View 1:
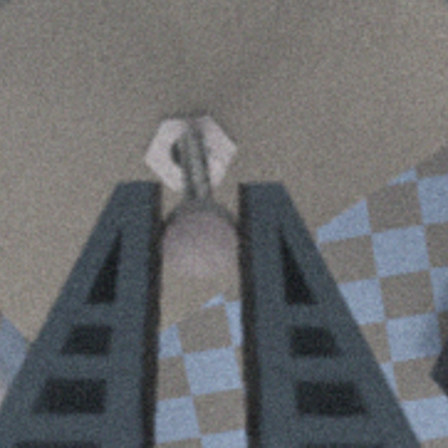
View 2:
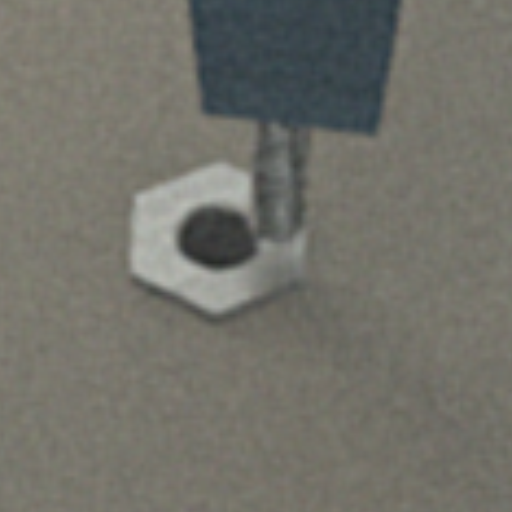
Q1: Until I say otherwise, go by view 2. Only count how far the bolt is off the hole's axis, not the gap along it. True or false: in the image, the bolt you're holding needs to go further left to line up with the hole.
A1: True
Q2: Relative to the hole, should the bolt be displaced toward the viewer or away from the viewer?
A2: Away from the viewer
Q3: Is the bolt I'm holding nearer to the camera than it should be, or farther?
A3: It's nearer than it should be.
